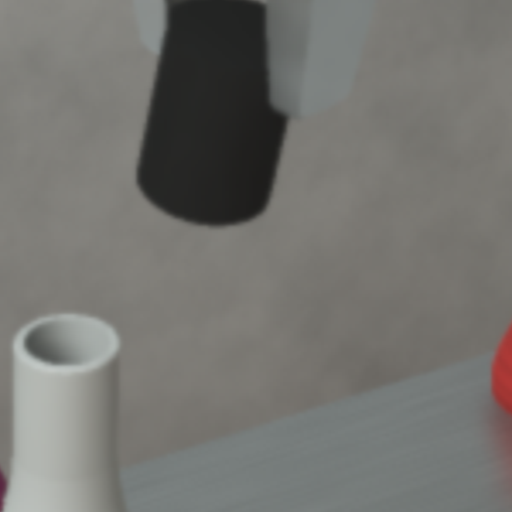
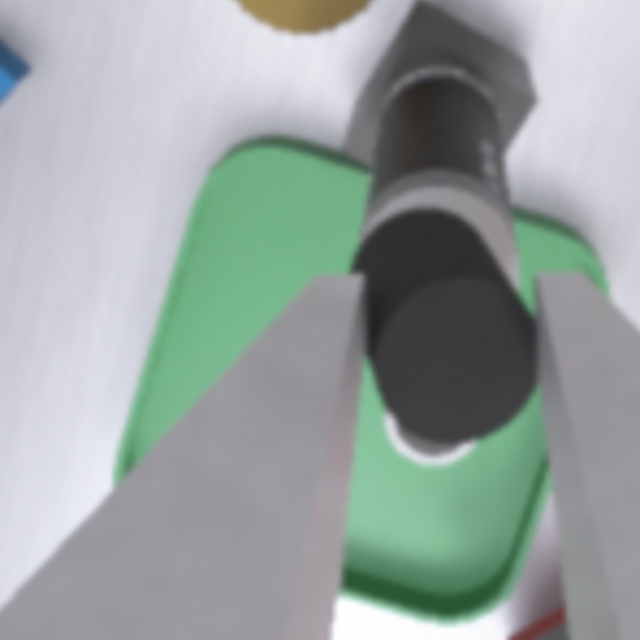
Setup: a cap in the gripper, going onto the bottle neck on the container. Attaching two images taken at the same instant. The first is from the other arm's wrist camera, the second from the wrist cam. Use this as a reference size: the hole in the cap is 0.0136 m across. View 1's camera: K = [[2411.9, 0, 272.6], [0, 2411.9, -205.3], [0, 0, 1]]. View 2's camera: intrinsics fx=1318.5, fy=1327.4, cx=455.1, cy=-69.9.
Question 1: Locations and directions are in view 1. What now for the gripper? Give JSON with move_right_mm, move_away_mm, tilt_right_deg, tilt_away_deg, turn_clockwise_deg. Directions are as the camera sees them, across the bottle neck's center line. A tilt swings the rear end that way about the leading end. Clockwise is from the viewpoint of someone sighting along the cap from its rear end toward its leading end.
{"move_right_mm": -16.4, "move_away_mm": -17.3, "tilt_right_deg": -8, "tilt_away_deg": 7, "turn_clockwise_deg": 0}
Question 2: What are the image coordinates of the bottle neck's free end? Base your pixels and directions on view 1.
x=67, y=341
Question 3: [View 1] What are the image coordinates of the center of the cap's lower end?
x=203, y=185
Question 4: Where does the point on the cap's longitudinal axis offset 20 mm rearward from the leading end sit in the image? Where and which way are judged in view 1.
x=231, y=54
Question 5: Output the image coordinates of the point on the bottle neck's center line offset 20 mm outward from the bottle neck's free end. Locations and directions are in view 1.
x=69, y=195
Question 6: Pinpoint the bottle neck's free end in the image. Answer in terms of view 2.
x=434, y=418
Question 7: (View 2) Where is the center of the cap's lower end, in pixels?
x=421, y=278
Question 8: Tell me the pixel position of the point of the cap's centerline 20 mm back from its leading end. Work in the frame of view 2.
x=453, y=348
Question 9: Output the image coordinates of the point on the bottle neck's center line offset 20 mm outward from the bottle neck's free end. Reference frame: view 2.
x=433, y=505
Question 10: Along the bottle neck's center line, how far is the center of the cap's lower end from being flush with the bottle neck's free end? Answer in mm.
12 mm
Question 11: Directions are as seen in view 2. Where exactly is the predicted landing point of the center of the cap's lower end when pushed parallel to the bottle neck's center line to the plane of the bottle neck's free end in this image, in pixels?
x=422, y=240
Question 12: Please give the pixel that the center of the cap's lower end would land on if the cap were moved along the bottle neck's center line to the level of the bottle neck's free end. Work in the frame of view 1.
x=200, y=270
